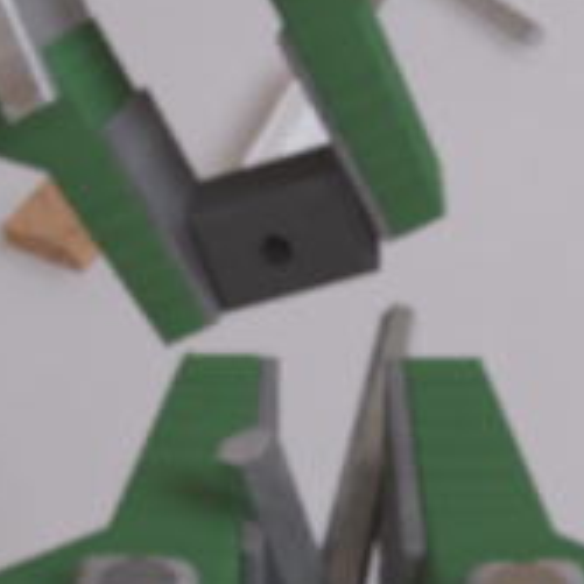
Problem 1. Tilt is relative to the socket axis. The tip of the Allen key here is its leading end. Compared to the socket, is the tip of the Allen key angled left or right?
Right.
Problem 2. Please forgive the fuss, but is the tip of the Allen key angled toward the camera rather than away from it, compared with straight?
Yes
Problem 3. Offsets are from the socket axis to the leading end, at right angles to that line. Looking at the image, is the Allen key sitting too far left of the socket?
No
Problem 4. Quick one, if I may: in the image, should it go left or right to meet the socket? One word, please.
left
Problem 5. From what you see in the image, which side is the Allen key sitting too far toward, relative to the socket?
The right
